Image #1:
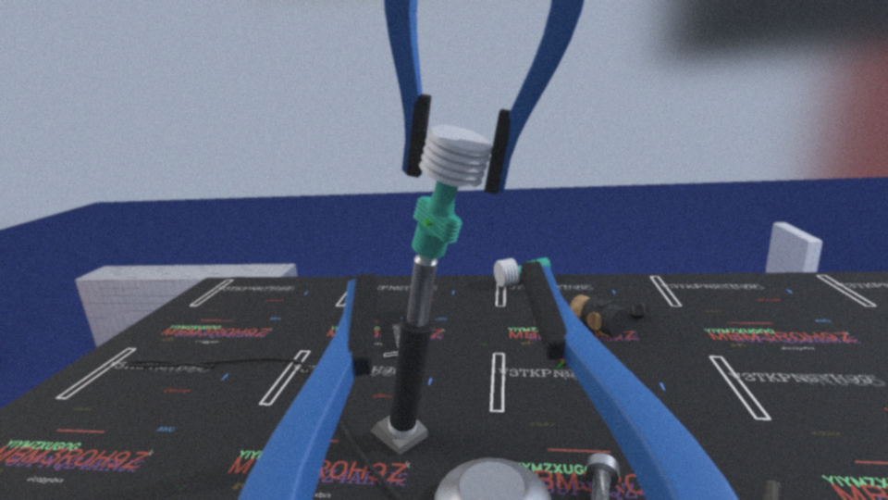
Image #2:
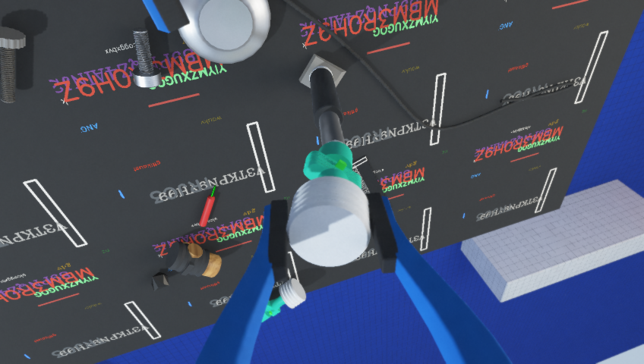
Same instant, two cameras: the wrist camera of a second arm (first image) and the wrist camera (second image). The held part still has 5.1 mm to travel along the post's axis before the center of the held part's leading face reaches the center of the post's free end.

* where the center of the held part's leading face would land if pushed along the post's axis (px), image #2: x=334, y=152
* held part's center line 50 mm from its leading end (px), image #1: x=452, y=167
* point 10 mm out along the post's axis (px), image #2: x=336, y=161
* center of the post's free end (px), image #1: x=426, y=256
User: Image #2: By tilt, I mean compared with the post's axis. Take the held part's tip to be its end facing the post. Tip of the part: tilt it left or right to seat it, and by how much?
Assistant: Left by 7.2°
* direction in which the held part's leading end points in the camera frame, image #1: [-0.26, 0.82, 0.51]
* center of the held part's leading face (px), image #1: x=428, y=249
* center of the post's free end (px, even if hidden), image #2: x=334, y=152
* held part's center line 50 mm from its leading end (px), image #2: x=329, y=213
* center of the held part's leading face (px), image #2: x=334, y=156
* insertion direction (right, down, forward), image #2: [-0.06, -0.51, 0.86]
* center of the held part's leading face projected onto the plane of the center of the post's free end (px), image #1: x=427, y=257
